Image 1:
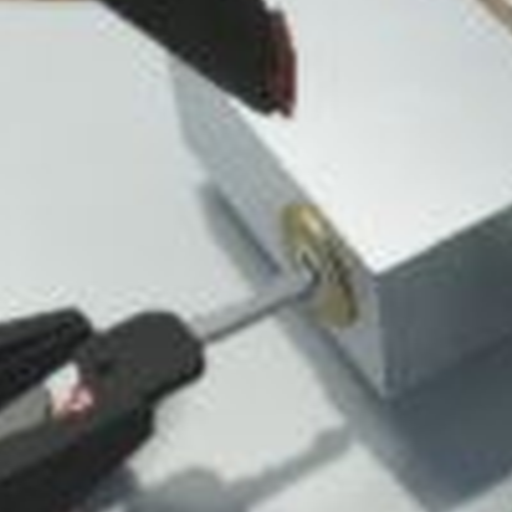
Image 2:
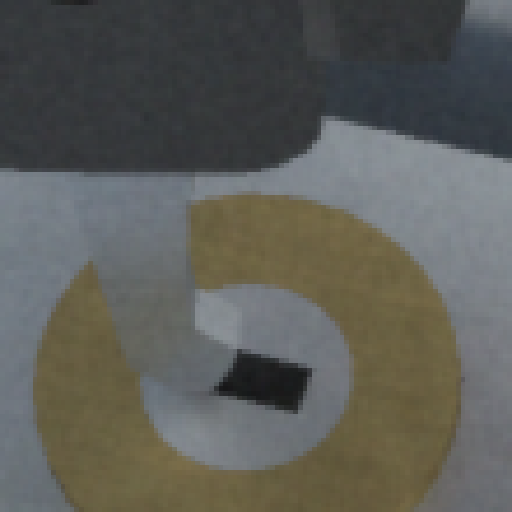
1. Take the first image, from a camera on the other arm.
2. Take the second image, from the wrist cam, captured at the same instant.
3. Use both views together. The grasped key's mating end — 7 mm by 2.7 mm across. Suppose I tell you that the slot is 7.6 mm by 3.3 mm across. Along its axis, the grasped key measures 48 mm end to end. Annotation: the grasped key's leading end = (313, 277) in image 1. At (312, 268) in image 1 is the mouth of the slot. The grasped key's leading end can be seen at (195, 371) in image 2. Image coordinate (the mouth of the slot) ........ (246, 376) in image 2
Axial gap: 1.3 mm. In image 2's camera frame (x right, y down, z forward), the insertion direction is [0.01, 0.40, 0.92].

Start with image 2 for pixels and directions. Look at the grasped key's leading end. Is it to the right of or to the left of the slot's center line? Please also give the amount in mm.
Left, 3.0 mm
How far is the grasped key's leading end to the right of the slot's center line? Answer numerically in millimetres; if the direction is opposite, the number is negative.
-3.0
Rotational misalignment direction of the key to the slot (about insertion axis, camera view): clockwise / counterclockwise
counterclockwise
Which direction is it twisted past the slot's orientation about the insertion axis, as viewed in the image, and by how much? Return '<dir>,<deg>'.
counterclockwise,14
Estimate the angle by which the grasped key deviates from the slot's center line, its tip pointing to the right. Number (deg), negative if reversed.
1
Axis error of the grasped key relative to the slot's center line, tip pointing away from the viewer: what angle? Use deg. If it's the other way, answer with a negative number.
2
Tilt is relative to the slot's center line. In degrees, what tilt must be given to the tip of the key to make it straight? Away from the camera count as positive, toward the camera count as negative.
-2°
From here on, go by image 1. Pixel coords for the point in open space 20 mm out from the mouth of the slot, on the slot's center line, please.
(222, 314)
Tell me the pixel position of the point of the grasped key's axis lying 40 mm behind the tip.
(127, 366)
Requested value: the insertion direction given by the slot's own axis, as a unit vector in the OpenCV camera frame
[0.83, -0.42, 0.38]
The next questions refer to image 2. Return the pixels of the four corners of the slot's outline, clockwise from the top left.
(196, 339), (314, 368), (297, 414), (179, 385)
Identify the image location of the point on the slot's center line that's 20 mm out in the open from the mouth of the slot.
(210, 201)
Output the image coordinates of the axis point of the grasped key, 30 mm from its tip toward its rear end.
(118, 108)
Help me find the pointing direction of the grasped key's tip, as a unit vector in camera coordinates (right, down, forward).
[0.02, 0.36, 0.93]
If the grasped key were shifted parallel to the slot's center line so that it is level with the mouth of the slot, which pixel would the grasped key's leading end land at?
(197, 381)
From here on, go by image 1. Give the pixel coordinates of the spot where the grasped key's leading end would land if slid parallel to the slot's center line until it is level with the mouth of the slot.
(319, 274)
